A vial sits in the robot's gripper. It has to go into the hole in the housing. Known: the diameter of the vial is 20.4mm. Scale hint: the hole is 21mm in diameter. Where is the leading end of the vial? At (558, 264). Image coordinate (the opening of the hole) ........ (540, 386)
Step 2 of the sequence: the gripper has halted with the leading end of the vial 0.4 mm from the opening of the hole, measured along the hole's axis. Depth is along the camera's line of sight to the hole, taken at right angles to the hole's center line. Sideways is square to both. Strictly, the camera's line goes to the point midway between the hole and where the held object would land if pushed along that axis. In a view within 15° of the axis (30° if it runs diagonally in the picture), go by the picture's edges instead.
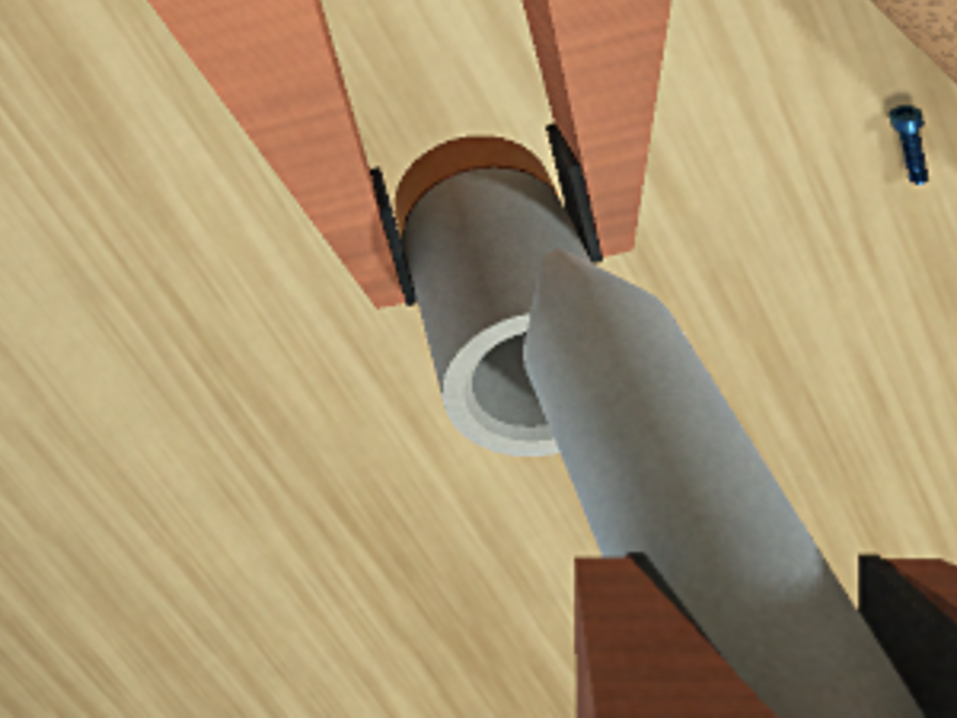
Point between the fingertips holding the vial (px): (750, 632)
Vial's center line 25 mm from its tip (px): (618, 381)
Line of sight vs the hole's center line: 48 deg
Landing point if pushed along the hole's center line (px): (557, 262)
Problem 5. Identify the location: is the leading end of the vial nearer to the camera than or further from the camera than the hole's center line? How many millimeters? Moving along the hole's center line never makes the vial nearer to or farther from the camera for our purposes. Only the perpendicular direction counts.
Nearer, 23.3 mm
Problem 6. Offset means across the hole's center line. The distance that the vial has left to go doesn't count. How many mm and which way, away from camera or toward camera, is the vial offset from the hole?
23.3 mm toward the camera.
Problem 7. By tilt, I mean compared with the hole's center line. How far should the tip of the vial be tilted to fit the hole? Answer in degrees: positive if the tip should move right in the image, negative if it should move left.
+2°
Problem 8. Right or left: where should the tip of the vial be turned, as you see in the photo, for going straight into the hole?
right
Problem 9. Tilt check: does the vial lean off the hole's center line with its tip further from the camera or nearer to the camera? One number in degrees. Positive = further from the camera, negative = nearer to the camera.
5
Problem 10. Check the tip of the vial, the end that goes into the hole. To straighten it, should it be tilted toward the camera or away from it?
Toward the camera
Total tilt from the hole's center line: 5 deg
